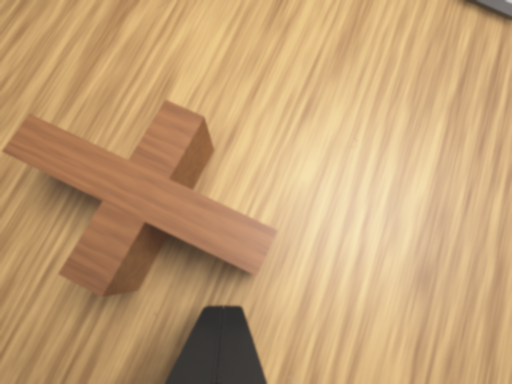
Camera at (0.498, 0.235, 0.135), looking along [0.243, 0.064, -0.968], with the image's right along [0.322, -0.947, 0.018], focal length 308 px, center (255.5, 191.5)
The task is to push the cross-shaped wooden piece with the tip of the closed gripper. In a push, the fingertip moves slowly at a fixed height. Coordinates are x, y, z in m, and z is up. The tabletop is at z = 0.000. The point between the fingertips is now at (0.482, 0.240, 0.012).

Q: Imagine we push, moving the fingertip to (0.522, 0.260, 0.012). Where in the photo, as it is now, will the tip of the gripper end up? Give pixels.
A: (213, 194)

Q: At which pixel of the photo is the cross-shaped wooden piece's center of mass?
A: (150, 200)

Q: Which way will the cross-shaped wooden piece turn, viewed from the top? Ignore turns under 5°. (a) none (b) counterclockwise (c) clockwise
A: b
